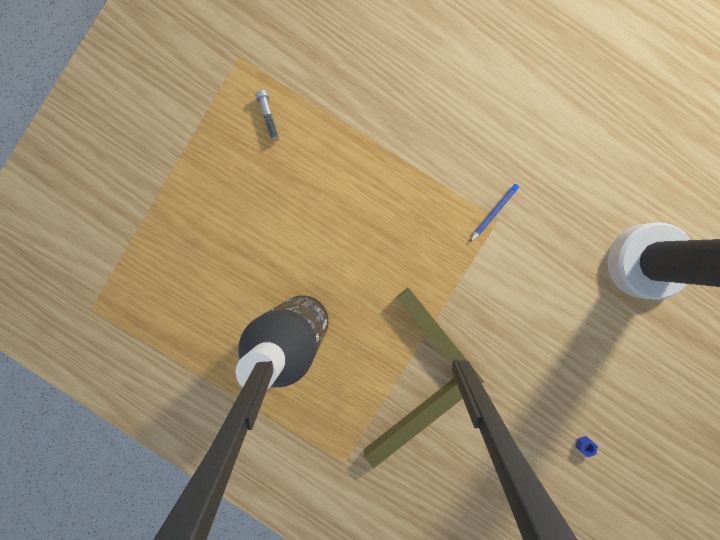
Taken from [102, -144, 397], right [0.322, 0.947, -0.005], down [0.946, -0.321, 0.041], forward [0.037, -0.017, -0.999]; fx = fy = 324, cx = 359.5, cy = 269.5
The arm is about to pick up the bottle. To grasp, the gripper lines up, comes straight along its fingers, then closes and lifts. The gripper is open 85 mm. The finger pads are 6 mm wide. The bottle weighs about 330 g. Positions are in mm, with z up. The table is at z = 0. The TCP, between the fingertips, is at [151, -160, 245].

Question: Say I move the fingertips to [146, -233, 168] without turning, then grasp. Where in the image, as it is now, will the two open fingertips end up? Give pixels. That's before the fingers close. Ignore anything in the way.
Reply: [203, 356] and [322, 355]

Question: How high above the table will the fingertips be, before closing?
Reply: 168 mm

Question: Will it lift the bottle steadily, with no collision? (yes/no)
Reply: yes
